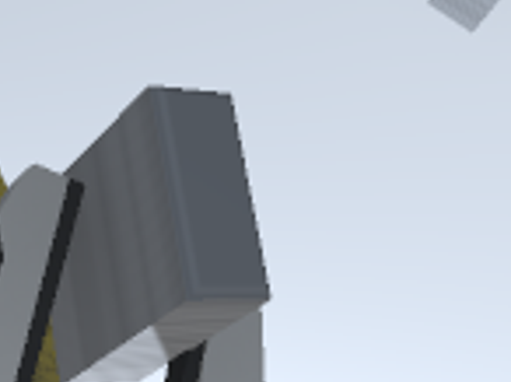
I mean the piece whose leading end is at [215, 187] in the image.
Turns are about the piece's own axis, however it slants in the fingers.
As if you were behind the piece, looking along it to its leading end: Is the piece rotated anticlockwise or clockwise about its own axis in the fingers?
clockwise

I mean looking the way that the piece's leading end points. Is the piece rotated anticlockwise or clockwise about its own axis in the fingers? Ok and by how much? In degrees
23° clockwise

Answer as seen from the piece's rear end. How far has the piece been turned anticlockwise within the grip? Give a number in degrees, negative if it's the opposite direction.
-23

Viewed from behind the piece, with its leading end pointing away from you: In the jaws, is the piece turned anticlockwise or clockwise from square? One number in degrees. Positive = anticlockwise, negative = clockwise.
-23
